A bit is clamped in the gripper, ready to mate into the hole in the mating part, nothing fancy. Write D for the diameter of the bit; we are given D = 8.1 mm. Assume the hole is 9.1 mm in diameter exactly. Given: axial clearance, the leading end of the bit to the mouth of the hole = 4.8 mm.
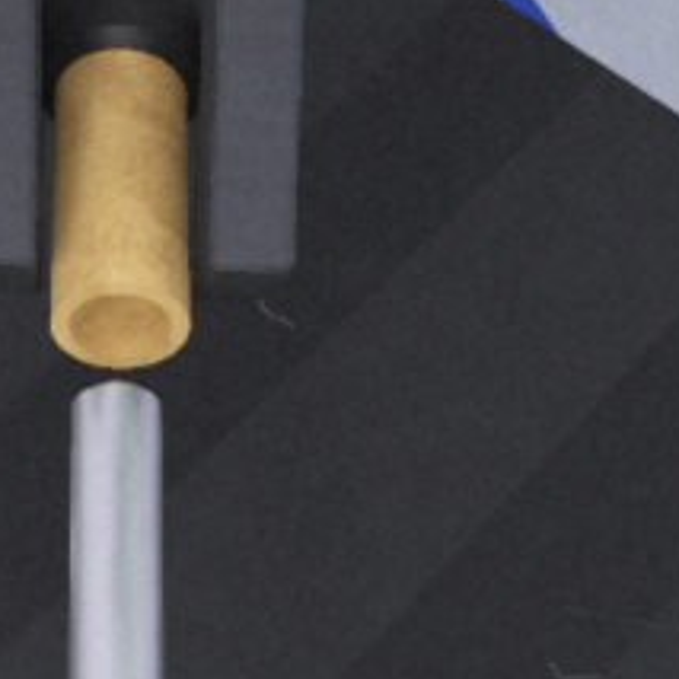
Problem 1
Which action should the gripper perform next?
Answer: Shift the bit 4 mm towards the camera. Then slide it straight in.
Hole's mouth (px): (120, 326)
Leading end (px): (116, 402)
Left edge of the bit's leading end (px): (80, 402)
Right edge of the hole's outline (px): (172, 327)
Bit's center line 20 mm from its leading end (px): (116, 605)
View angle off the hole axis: 54.4°
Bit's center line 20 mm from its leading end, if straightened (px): (115, 605)
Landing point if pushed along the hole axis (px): (116, 355)
